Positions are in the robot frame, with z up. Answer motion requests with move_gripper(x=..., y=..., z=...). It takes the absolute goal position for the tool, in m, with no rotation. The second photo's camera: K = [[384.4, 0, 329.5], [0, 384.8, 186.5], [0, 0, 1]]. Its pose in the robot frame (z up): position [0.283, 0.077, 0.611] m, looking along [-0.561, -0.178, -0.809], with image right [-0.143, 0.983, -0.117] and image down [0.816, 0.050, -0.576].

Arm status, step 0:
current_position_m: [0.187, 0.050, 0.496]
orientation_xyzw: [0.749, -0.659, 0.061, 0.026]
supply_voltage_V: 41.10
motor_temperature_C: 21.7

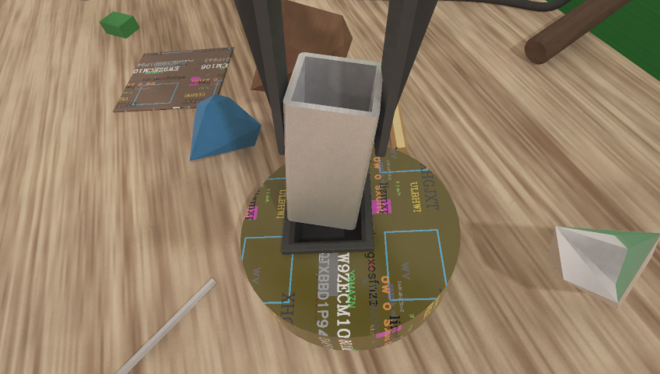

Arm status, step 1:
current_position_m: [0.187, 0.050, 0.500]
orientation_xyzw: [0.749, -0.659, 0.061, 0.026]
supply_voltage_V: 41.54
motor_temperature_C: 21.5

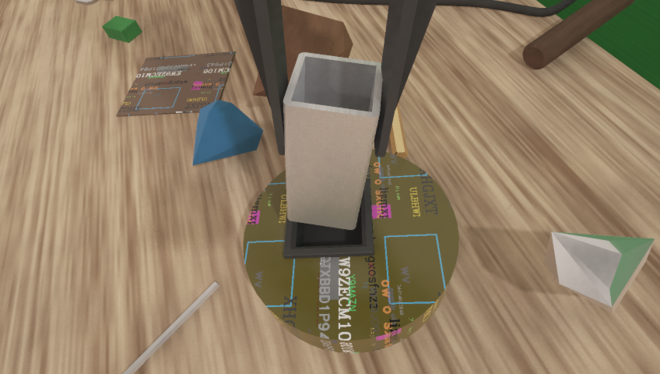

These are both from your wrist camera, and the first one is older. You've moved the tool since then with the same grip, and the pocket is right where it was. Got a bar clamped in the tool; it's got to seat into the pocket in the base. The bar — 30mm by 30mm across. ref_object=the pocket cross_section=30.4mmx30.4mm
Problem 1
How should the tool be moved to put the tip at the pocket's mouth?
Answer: move_gripper(x=0.189, y=0.051, z=0.490)
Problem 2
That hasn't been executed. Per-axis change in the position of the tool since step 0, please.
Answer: [0.000, 0.000, 0.004]
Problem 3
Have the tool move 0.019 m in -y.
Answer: move_gripper(x=0.187, y=0.031, z=0.500)
